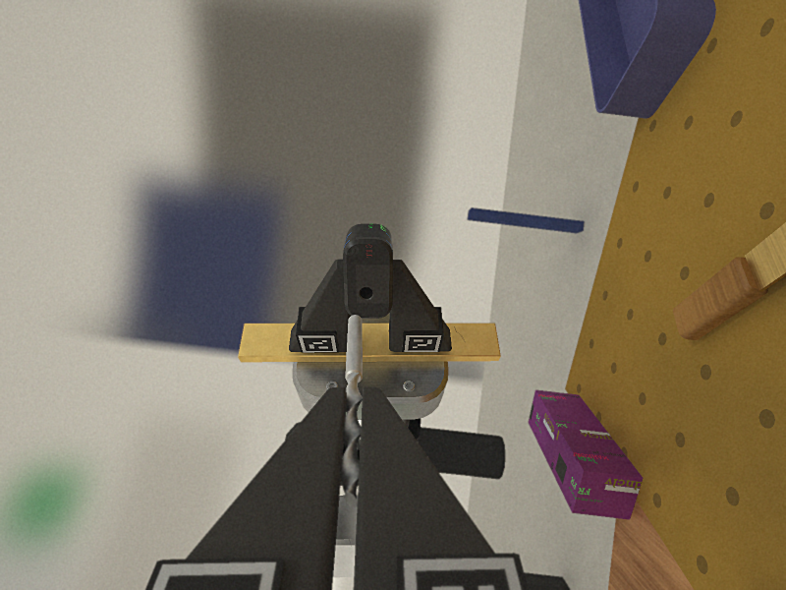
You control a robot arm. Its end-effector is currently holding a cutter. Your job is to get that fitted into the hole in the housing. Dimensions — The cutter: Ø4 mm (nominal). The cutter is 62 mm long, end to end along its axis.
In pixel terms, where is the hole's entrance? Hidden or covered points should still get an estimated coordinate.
[366, 293]
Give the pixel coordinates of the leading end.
[355, 320]
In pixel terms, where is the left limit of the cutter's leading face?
[349, 319]
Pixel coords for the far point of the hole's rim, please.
[365, 299]
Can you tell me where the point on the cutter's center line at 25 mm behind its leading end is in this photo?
[354, 370]
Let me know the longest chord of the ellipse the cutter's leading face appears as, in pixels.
11 px
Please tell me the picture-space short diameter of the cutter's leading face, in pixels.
10 px
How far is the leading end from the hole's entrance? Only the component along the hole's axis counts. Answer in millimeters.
23.6 mm
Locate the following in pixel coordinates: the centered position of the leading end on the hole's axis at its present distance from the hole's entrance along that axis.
[364, 328]
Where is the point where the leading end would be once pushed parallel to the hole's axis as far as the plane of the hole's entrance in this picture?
[358, 286]
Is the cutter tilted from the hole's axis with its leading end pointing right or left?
Left
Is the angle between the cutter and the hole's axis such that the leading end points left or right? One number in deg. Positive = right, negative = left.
-2
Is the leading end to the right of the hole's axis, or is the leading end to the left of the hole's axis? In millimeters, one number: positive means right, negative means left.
-2.9
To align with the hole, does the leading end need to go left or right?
Right
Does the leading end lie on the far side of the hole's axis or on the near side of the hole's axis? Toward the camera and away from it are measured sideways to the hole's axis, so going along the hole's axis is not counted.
Near side
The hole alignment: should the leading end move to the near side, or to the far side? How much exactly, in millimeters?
Far side, 2.5 mm
